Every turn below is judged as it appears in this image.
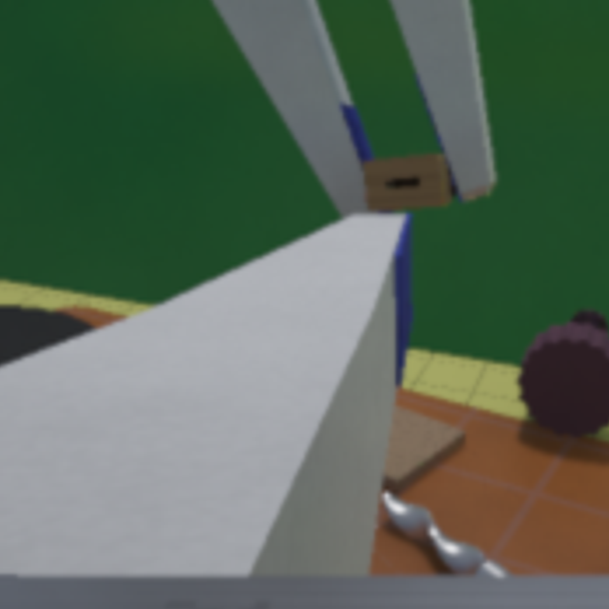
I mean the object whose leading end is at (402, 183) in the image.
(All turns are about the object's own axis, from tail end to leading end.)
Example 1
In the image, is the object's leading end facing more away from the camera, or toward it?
Toward

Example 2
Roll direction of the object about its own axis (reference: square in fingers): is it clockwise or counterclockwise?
Clockwise

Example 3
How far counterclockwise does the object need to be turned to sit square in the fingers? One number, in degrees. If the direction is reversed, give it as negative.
15
